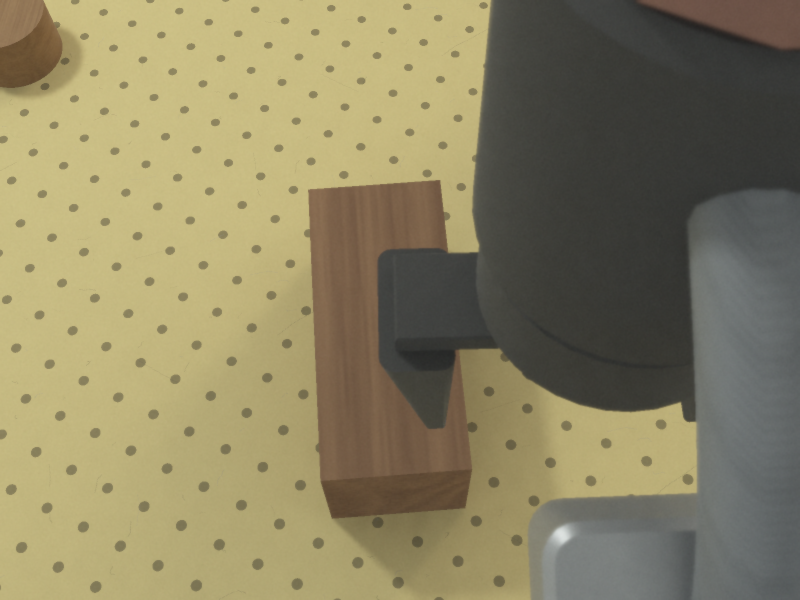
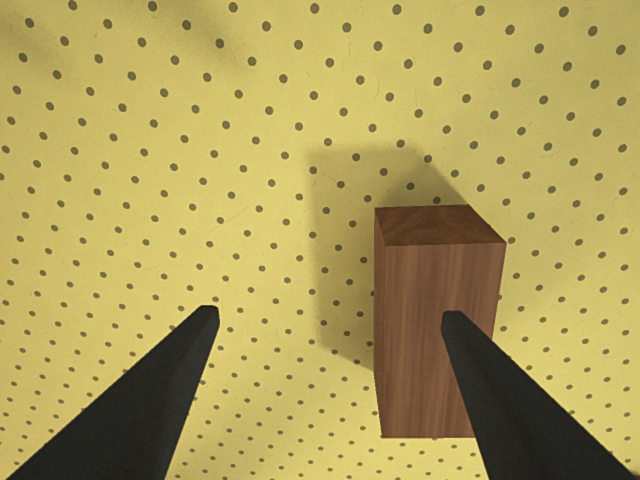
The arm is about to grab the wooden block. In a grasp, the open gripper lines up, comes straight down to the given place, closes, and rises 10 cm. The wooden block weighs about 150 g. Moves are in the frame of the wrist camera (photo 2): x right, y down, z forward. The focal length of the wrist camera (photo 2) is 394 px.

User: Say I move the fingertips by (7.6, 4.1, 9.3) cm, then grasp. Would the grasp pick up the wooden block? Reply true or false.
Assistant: false

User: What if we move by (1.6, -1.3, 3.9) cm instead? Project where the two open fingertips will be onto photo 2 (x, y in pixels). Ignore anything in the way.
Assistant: (285, 262) and (450, 265)

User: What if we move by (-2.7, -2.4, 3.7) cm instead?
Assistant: (174, 235) and (340, 238)

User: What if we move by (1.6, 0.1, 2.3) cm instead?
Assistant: (280, 307) and (466, 311)

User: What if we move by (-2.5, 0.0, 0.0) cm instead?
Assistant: (134, 315) and (355, 320)

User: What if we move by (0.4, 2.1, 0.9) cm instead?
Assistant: (241, 375) and (446, 381)

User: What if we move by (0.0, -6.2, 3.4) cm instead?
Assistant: (241, 134) and (412, 136)
